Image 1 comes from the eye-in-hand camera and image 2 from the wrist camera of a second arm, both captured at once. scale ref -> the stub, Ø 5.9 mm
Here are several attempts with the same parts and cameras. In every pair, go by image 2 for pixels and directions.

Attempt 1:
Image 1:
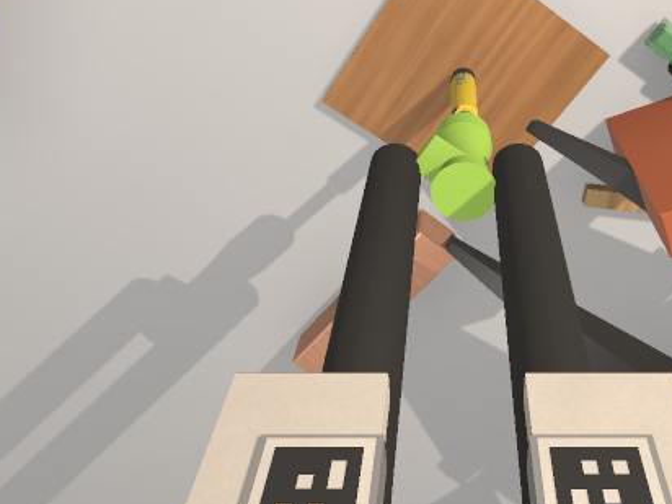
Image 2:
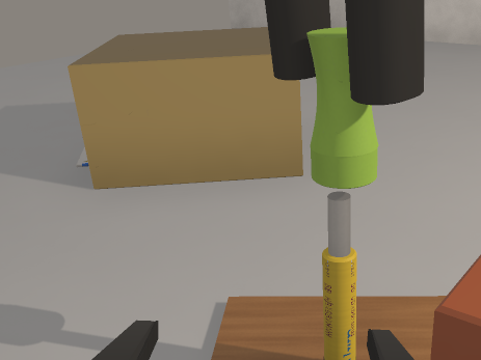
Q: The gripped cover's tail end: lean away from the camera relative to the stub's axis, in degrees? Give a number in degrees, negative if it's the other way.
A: 0.0
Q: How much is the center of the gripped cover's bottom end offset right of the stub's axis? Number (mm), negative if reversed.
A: 1.3
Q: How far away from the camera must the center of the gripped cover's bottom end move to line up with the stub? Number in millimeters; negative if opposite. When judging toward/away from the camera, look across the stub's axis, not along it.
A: -1.9
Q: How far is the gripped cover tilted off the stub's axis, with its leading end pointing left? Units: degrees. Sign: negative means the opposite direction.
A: 0.0
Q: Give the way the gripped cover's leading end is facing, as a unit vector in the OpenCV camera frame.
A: [0.04, 0.90, 0.43]

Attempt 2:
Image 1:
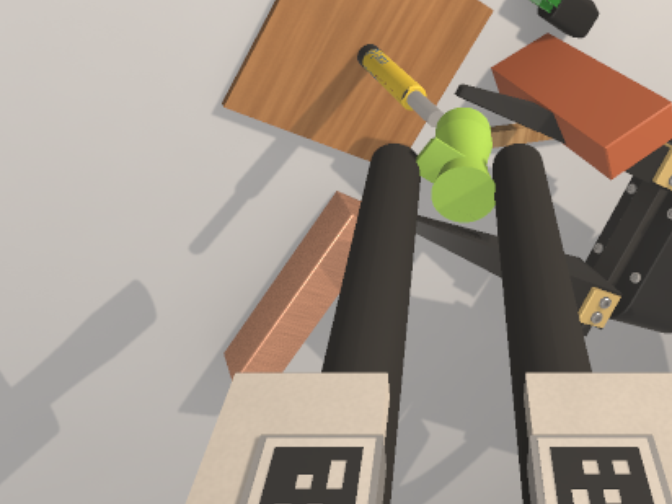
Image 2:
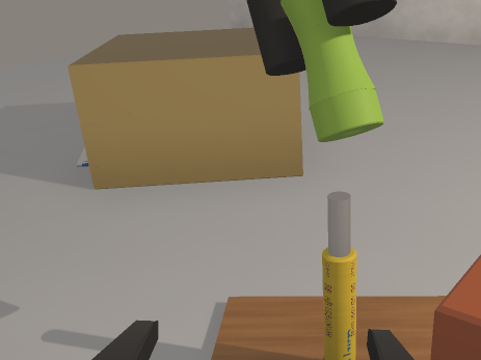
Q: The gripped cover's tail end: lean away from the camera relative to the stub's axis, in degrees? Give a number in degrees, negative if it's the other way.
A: 24.5
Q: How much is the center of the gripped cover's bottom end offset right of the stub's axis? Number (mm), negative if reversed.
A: 3.0
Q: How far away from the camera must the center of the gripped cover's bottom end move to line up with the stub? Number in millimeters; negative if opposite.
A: -1.4
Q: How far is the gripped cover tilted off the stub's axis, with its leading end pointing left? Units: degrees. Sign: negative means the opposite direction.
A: -14.9
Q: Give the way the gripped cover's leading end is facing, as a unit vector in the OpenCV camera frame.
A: [0.26, 0.97, -0.01]
